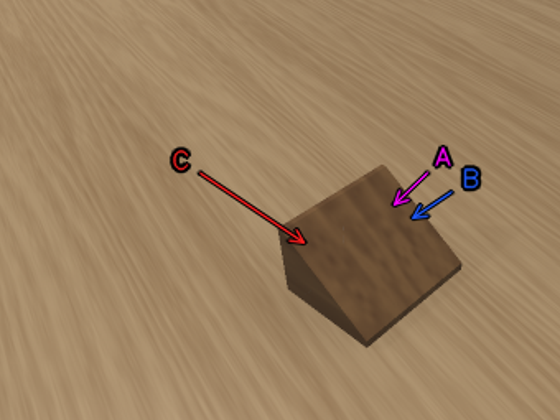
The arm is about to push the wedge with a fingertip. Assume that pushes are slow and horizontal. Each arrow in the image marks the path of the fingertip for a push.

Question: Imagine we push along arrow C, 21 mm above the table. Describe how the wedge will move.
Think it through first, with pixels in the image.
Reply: The push goes from [200, 173] to [303, 242].
In the image, it goes mostly right.
The center of mass is at [364, 251]. Projected to the push's height, it's at [363, 224].
The push's line passes below the center of mass.
Pushing right, below the center of mass, turns it counterclockwise.
Answer: It slides, and turns counterclockwise by about 35° (seen from above).
